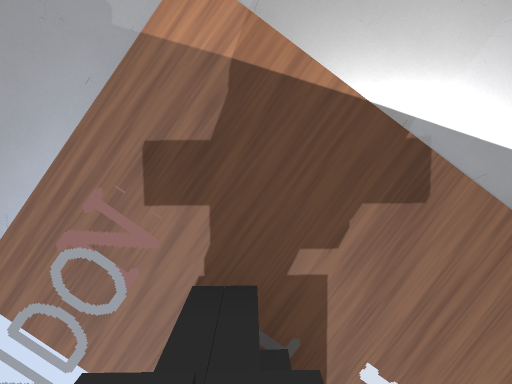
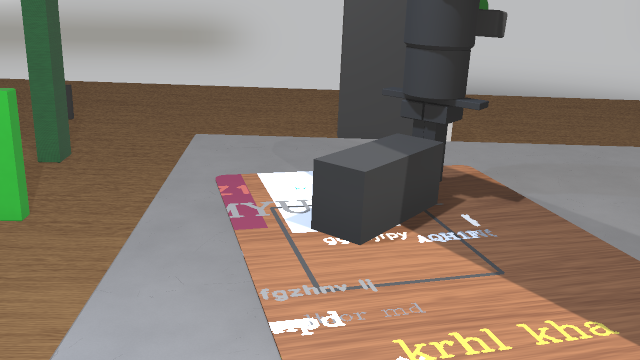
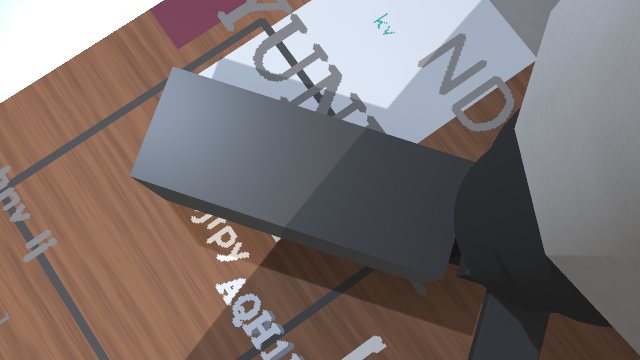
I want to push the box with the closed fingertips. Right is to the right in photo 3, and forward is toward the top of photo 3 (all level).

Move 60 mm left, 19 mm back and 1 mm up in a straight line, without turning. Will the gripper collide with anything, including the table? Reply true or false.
true
